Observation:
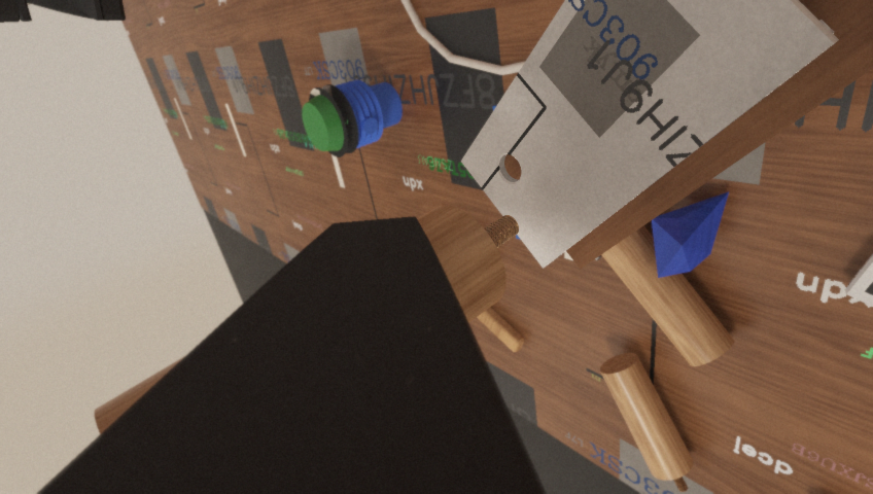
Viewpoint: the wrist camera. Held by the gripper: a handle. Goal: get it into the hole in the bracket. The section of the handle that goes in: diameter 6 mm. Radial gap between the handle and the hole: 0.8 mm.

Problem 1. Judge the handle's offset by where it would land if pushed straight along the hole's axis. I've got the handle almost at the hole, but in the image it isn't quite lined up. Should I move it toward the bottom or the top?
top
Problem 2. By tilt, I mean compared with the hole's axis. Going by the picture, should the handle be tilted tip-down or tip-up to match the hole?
tip-down
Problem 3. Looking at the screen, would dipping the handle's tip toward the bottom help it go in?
Yes
